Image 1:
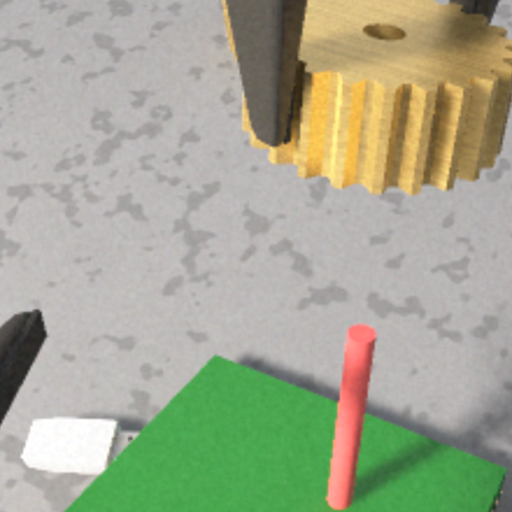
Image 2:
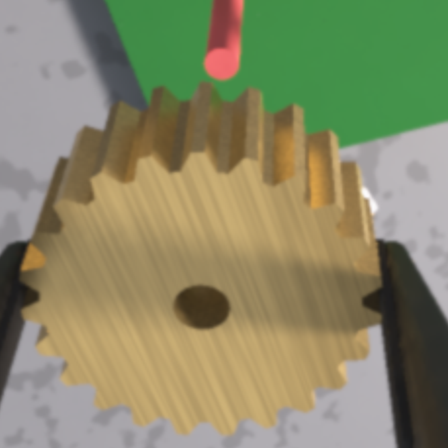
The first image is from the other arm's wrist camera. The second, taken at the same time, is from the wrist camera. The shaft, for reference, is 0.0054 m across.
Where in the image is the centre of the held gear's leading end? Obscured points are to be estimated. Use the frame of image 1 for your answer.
(372, 128)

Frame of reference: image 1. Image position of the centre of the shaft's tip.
(361, 333)

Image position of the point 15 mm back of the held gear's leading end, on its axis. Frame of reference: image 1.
(383, 39)

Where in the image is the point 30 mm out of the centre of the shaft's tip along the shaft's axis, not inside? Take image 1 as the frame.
(380, 194)

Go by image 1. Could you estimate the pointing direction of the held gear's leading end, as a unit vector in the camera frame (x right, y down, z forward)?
[-0.12, 0.81, 0.58]

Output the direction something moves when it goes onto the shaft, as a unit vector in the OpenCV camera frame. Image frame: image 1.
[-0.12, 0.81, 0.58]

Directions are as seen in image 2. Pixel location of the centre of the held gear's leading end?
(209, 227)

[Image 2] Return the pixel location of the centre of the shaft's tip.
(221, 64)

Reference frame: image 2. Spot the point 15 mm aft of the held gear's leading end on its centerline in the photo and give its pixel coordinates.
(202, 301)

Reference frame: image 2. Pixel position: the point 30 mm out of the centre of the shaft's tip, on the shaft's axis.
(212, 162)

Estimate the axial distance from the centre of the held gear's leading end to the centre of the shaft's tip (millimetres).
40.9 mm

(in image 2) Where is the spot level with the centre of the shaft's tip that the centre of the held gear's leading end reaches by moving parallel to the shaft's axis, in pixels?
(222, 82)

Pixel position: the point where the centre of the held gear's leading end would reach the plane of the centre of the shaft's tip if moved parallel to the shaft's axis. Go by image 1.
(348, 325)

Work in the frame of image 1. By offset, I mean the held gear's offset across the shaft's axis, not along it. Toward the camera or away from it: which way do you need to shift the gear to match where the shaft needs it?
Toward

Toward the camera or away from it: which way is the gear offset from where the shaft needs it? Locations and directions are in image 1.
Away

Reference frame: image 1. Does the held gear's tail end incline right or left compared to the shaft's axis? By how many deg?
0°
